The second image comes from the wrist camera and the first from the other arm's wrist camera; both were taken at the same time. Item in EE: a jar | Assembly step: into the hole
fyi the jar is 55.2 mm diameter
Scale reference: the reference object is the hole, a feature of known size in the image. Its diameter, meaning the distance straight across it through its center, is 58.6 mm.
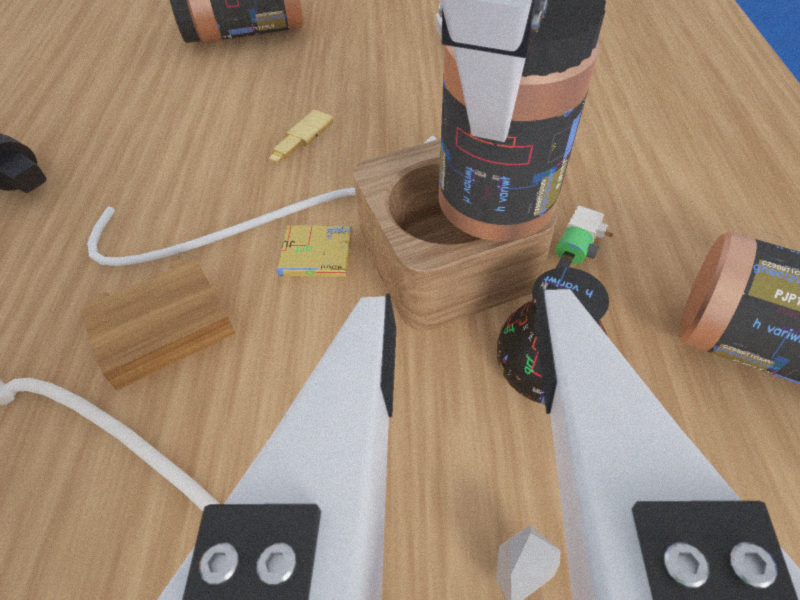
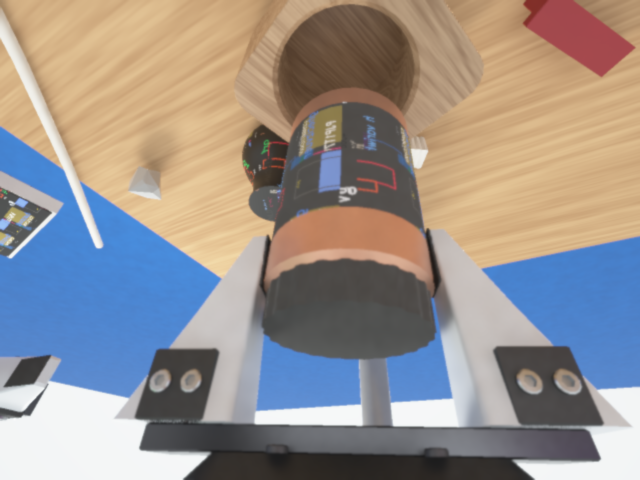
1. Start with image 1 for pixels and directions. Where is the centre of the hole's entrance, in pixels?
(447, 198)
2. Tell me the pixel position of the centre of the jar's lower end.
(496, 199)
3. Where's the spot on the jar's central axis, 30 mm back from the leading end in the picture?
(504, 149)
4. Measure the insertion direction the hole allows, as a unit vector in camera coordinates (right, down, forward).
[0.02, 0.61, 0.80]
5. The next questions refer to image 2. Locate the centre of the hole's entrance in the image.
(345, 86)
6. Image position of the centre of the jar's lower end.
(348, 141)
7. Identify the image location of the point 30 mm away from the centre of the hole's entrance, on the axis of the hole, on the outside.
(347, 127)
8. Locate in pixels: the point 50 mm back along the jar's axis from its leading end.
(347, 222)
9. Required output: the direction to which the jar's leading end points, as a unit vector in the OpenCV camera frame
[0.06, -0.81, 0.58]
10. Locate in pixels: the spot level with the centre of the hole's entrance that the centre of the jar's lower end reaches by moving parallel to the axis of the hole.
(347, 134)
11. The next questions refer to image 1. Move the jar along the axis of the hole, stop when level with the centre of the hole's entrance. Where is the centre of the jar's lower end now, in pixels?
(495, 207)
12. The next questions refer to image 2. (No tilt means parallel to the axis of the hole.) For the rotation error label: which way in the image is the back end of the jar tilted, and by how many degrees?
Left, 2°
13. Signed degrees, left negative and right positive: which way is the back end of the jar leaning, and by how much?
-2°
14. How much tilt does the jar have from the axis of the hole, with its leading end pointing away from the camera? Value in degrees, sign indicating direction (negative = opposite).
-1
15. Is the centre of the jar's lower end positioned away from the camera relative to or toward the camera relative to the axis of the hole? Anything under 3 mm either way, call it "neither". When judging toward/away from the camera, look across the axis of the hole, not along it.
Away
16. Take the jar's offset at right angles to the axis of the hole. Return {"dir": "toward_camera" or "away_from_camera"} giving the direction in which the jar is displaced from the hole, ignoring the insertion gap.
{"dir": "away_from_camera"}
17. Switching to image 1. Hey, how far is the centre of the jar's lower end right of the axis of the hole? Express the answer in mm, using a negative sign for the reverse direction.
23.4
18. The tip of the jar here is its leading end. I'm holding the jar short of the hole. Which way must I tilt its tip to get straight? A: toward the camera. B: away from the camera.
A
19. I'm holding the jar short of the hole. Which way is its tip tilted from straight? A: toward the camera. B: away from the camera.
B
